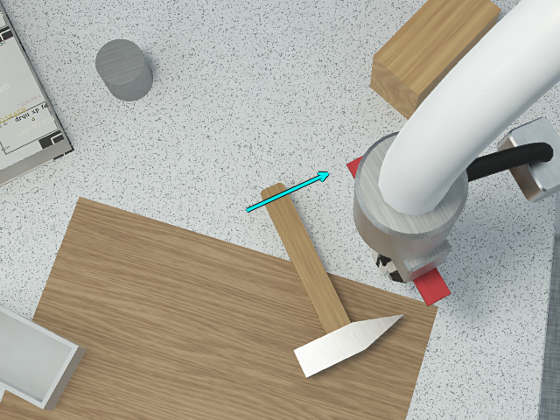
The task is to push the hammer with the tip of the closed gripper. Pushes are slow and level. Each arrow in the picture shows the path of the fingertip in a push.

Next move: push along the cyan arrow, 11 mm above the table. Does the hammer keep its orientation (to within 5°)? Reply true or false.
false
